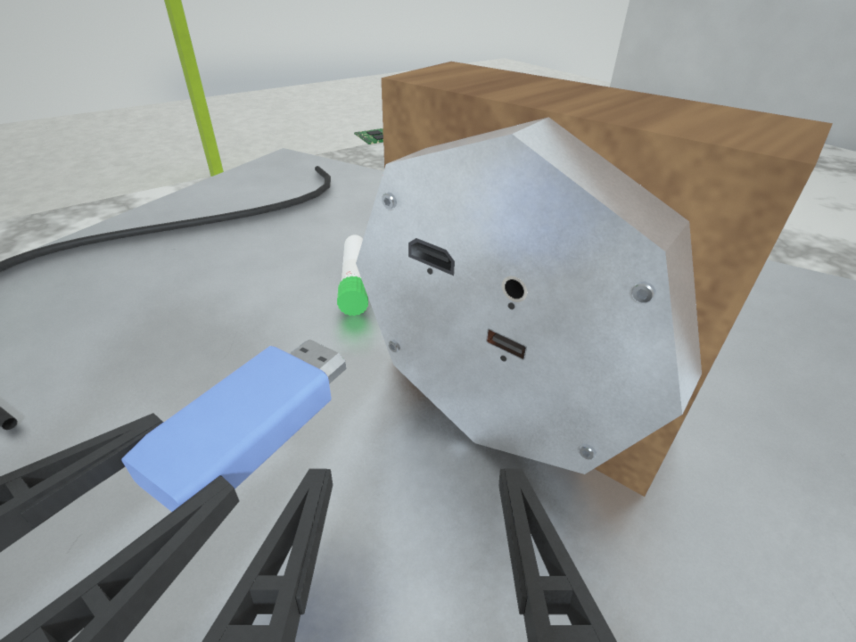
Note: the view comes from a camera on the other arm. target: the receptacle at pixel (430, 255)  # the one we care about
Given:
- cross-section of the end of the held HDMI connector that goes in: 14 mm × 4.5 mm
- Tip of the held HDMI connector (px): [325, 352]
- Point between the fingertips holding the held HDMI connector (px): [194, 454]
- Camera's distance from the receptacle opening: 14.2 cm
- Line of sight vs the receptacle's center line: 46°
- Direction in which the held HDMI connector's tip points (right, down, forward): [0.53, -0.51, 0.68]
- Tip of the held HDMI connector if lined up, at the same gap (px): [331, 318]
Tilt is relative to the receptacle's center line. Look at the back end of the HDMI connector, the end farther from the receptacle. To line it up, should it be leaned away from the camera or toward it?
Away
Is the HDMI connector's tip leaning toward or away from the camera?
It's leaning away from the camera.
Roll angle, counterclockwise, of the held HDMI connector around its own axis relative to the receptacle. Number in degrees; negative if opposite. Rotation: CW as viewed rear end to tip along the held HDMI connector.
0
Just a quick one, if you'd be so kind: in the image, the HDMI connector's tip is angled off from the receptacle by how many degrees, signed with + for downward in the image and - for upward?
-4°
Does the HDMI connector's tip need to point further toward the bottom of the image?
Yes
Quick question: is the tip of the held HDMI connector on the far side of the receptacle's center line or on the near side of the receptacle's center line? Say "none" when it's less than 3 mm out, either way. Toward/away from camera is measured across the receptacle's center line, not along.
Far side
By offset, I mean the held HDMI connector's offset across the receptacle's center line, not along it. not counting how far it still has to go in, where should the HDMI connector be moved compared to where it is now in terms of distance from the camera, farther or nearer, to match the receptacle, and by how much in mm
nearer, 13 mm
